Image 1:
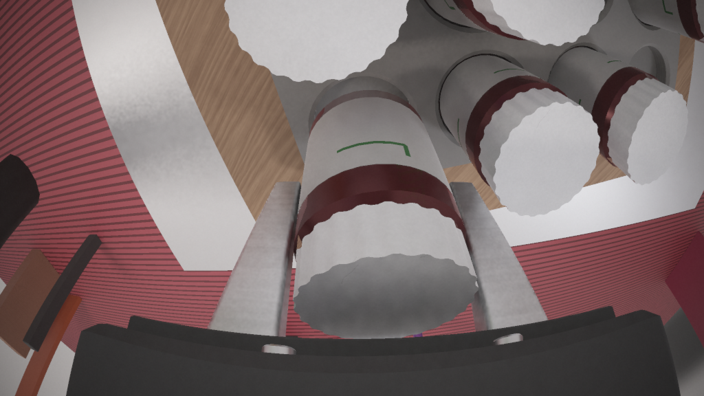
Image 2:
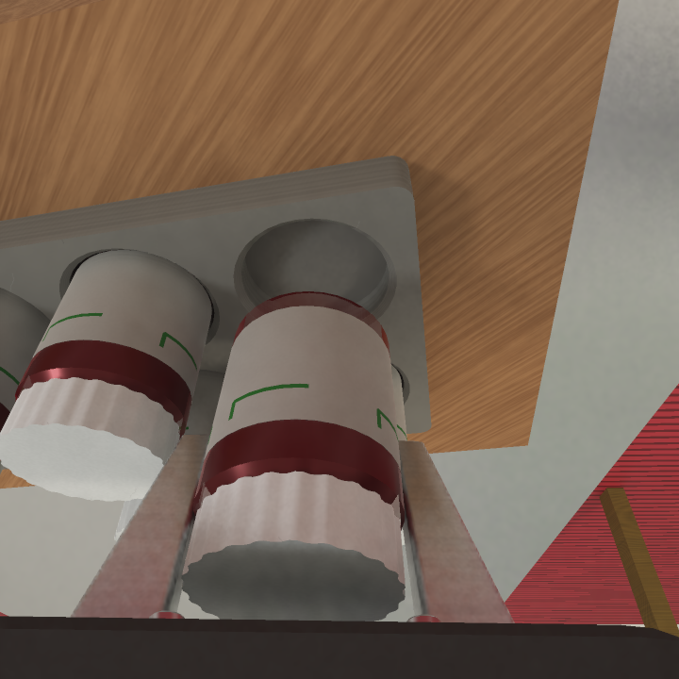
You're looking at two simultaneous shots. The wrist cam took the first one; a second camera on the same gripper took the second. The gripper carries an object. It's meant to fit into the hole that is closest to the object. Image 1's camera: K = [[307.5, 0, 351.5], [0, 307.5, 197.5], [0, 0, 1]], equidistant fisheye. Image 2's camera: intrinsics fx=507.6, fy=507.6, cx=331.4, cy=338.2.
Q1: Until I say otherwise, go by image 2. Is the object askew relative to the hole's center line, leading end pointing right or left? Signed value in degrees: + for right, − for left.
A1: 1
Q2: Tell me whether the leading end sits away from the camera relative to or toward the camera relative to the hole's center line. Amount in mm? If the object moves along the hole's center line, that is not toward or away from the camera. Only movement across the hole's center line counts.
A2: away, 3.4 mm
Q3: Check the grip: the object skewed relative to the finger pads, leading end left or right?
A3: right
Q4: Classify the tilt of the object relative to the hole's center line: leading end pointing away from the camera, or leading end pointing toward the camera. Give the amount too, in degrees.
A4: away, 7 degrees
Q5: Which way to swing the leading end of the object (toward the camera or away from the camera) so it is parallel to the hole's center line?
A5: toward
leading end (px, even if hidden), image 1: [367, 141]
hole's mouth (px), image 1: [364, 127]
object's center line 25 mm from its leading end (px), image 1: [373, 187]
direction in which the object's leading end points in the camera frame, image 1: [-0.03, -0.68, 0.73]
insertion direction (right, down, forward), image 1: [-0.01, -0.59, 0.81]
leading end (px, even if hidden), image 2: [312, 348]
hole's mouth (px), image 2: [315, 286]
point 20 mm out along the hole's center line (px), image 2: [312, 337]
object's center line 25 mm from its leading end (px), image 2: [306, 422]
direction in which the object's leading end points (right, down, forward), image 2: [0.02, -0.67, 0.75]
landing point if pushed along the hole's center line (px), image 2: [314, 294]
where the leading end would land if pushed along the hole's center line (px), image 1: [364, 119]
